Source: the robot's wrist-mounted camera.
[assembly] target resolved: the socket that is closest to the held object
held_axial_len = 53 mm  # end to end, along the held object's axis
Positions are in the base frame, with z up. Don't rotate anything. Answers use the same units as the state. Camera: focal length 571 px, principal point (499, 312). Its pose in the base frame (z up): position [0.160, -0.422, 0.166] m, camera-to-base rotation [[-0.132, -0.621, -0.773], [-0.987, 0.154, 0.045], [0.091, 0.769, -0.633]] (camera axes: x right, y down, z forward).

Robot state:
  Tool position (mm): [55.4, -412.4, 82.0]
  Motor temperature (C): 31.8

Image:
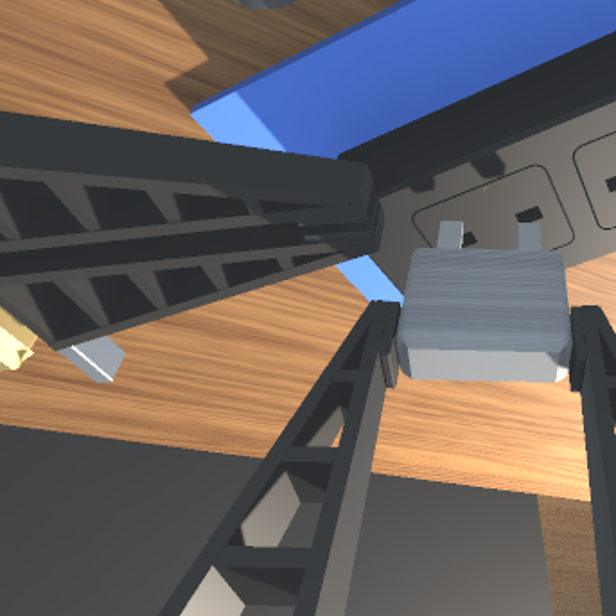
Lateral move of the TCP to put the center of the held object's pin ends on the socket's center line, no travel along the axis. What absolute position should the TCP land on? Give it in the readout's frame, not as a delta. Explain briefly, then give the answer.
Now at [55.4, -412.4, 82.0]
Move by [-7.7, -1.2, 0.0]
x: 55.4 - 7.7 = 47.7
y: -412.4 - 1.2 = -413.6
z: 82.0 + 0.0 = 82.0
Final answer: [47.7, -413.6, 82.0]
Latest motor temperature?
31.8 C
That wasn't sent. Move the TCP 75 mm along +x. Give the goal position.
[130.4, -412.4, 82.0]
